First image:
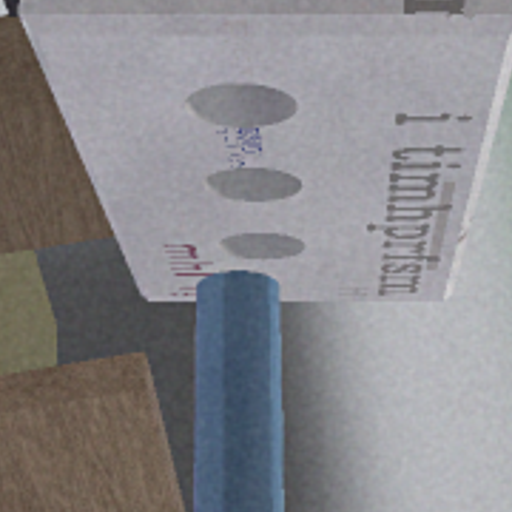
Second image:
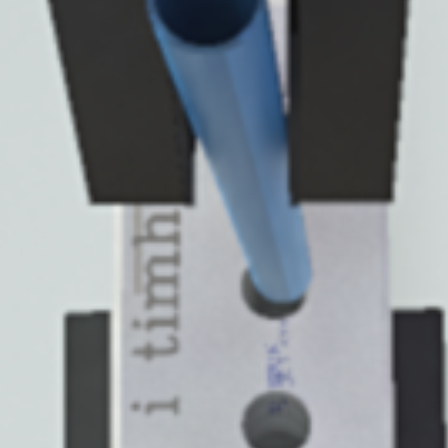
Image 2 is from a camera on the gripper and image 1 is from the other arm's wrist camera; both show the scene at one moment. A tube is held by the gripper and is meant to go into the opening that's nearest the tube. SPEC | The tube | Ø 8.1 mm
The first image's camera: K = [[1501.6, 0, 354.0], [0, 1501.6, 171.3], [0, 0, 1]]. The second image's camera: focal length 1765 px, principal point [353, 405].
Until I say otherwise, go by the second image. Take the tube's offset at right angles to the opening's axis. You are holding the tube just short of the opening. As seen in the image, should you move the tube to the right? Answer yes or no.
No

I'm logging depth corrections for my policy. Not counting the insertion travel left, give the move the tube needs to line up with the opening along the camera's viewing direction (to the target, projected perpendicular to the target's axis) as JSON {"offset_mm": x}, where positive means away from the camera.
{"offset_mm": 1}

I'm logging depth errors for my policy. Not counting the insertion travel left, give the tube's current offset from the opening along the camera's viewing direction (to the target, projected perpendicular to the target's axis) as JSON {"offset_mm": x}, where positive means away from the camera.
{"offset_mm": -1}

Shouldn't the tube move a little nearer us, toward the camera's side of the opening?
No

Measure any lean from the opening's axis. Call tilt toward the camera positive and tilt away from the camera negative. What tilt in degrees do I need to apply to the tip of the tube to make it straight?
+7°

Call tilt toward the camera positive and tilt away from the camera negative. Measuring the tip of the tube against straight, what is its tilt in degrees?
-7°

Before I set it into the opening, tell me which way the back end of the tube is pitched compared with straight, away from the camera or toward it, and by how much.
Toward the camera by 7°

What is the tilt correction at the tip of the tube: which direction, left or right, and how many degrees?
Left, 2°

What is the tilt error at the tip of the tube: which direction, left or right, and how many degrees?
Right, 2°

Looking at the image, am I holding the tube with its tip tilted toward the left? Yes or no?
No
